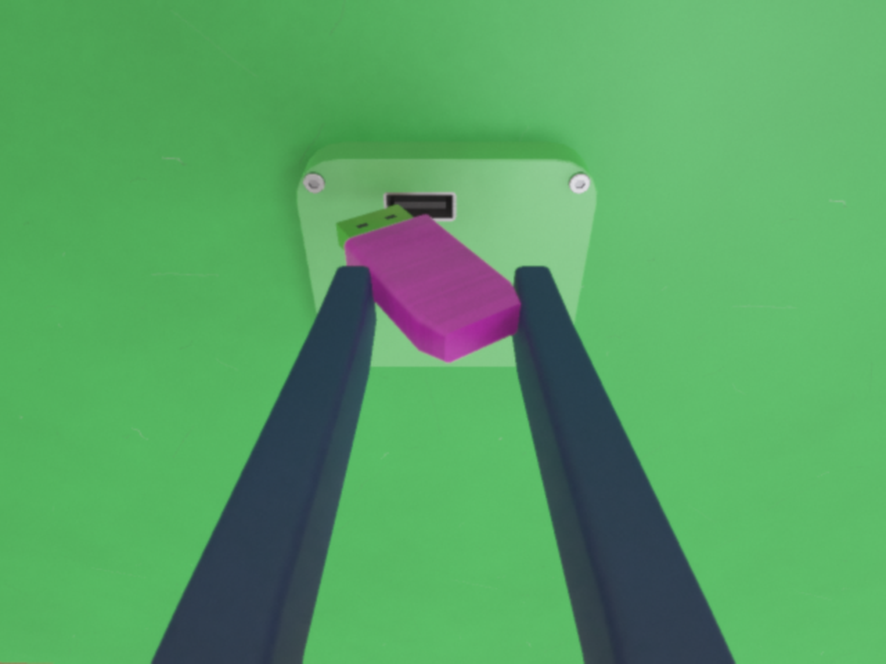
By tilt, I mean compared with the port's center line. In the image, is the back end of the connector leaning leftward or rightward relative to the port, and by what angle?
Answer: Rightward, 32°

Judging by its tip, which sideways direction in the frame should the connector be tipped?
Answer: Right

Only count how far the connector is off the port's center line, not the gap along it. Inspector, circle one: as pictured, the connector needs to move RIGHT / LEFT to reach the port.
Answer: Right

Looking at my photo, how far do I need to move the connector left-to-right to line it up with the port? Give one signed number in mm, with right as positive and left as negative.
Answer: +11.7 mm
